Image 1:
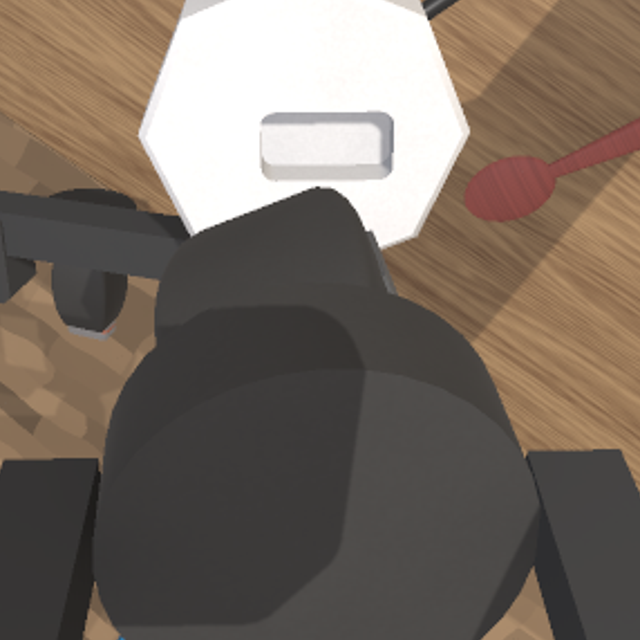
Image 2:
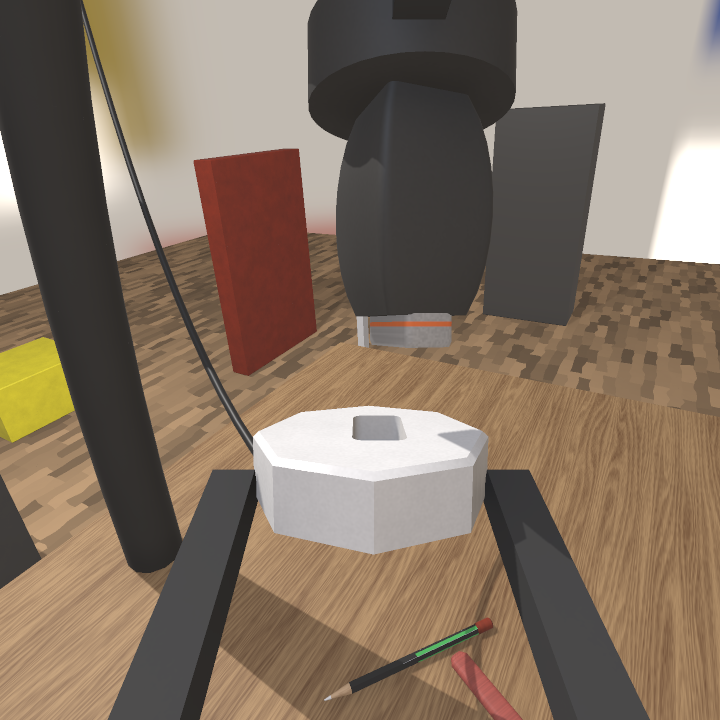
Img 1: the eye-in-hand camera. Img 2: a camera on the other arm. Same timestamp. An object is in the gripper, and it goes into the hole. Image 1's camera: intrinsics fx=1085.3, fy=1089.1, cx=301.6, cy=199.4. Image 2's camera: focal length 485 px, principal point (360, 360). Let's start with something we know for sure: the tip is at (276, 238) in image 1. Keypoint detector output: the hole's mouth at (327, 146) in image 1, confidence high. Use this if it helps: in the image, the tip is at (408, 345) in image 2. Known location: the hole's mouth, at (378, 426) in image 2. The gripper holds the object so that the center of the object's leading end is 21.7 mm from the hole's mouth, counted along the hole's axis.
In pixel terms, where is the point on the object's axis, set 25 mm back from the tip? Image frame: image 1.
(288, 323)
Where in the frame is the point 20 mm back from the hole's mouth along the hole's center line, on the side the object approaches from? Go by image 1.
(332, 196)
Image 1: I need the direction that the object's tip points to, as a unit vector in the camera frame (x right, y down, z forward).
[-0.08, -0.43, 0.90]
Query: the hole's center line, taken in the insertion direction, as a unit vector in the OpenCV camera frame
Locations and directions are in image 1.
[-0.02, -0.44, 0.90]
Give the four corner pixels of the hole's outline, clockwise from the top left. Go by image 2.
(353, 415), (399, 415), (408, 440), (351, 440)
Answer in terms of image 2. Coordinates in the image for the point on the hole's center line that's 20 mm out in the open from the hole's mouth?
(378, 348)
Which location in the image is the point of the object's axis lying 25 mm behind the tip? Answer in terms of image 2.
(408, 235)
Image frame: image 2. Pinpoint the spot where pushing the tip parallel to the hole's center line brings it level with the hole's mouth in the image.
(406, 436)
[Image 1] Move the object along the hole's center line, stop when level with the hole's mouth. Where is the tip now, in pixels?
(277, 181)
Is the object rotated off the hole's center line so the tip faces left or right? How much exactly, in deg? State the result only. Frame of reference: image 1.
left, 3.7 degrees
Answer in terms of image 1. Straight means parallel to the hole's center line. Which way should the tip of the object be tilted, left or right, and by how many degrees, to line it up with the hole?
Right, 3.7 degrees
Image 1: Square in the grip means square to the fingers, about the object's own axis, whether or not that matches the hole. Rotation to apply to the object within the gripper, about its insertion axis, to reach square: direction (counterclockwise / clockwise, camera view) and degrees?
clockwise, 20.7°
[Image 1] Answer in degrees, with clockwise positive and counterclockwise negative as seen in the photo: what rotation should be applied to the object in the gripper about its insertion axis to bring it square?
+20.7°
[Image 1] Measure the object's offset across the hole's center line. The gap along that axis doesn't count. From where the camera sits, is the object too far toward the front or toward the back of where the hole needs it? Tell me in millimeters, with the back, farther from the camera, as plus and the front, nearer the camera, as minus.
+6 mm
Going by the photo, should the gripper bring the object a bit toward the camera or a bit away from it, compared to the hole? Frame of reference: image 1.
A bit toward the camera, 6 mm.
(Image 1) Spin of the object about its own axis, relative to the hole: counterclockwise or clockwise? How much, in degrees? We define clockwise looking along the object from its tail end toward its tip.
counterclockwise, 20.7 degrees
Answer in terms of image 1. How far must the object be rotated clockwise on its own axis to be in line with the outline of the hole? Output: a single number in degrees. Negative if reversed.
+20.7
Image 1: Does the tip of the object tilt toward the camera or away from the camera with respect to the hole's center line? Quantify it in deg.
0.0 degrees
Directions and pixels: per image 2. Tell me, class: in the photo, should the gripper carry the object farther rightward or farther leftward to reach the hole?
It should carry it farther leftward.
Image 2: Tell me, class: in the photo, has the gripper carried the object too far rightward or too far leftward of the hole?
It has carried it too far rightward.
